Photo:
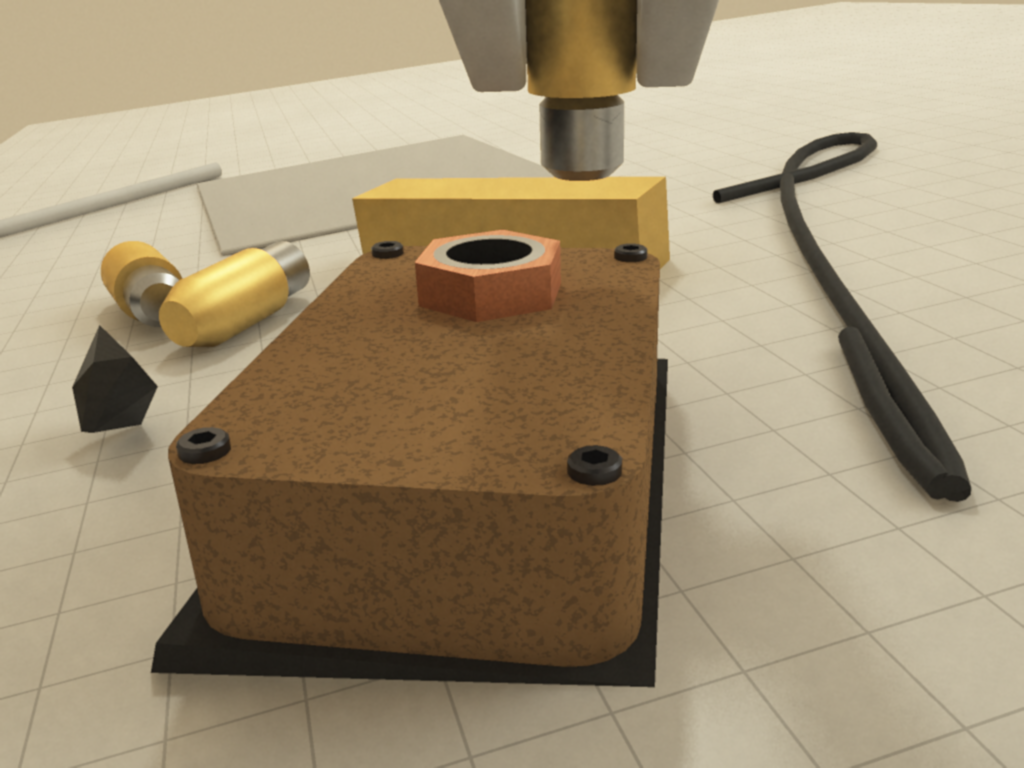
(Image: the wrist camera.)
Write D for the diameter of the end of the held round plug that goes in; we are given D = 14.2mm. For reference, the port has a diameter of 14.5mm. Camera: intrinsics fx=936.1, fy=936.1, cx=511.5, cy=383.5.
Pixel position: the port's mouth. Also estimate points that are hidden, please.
(489, 251)
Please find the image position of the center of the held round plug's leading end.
(582, 174)
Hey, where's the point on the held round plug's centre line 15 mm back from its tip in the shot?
(581, 83)
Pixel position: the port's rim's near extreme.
(487, 264)
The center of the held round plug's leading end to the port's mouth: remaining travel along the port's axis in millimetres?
10.1 mm
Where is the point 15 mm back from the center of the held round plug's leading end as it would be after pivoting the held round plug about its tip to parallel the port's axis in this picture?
(581, 83)
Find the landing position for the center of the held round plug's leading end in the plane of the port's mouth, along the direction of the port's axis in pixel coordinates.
(582, 231)
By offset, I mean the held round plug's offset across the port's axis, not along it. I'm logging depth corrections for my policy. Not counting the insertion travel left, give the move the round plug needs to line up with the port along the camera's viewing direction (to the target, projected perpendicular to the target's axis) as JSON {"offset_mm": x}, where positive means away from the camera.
{"offset_mm": -9.9}
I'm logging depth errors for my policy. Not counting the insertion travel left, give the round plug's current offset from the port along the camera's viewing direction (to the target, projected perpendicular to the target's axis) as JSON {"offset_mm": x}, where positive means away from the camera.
{"offset_mm": 9.9}
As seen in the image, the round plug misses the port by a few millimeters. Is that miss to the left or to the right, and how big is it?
To the right, 16.1 mm
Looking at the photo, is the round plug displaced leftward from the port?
No
